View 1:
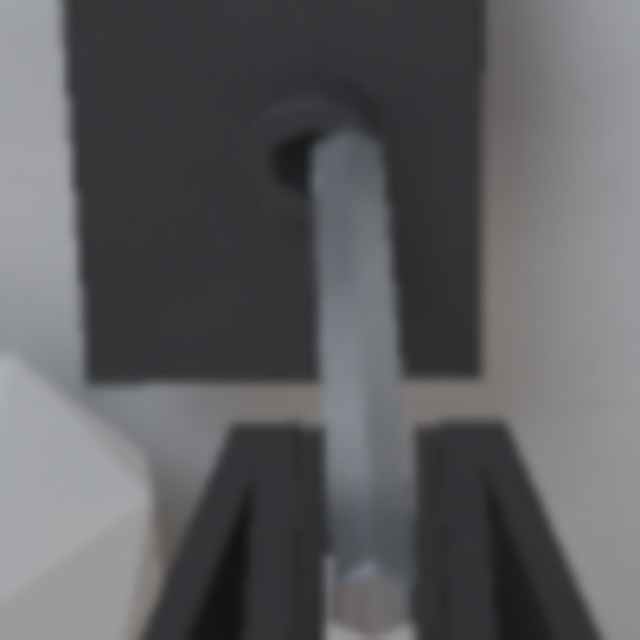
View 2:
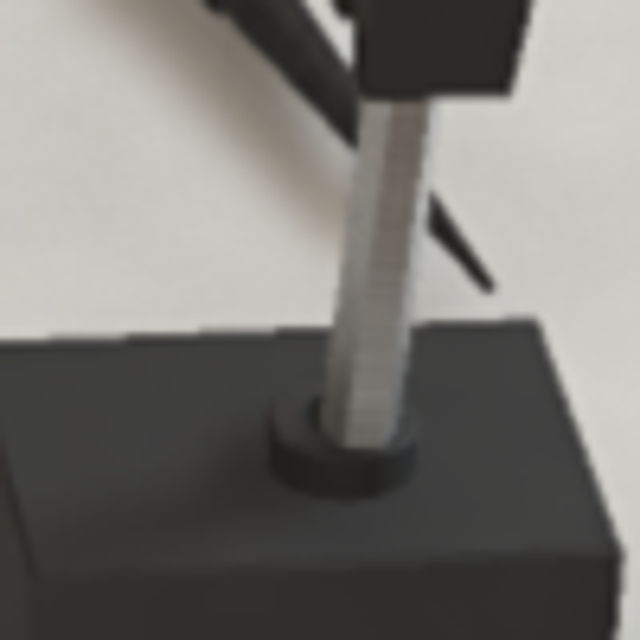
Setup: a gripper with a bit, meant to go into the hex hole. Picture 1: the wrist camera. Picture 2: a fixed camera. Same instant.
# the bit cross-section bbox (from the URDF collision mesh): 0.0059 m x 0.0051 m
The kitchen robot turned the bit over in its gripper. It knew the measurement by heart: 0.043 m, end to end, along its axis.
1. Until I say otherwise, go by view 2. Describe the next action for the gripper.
Tilt the bit's tail end 3.1° left, pivoting on its tip. Shift the bit 0.11 cm left and 0.27 cm to the far side. Then slide it straight in.

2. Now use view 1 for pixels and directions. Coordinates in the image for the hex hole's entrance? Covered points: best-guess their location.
[310, 163]

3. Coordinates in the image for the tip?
[347, 160]

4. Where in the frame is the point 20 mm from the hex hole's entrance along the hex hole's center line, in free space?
[304, 353]

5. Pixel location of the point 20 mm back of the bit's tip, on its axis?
[357, 338]

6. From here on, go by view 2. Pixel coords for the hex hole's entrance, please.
[342, 415]

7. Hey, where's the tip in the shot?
[357, 432]

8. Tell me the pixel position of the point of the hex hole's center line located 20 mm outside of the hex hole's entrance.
[359, 183]

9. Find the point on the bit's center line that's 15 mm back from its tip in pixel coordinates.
[380, 263]

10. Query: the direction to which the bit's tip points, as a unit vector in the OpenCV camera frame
[-0.12, 0.85, 0.52]

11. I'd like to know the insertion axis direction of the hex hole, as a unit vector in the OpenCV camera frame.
[-0.07, 0.87, 0.49]

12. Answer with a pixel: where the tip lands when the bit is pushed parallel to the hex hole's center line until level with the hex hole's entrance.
[356, 435]

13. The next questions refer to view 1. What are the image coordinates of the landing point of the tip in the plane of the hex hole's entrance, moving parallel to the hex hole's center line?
[347, 157]
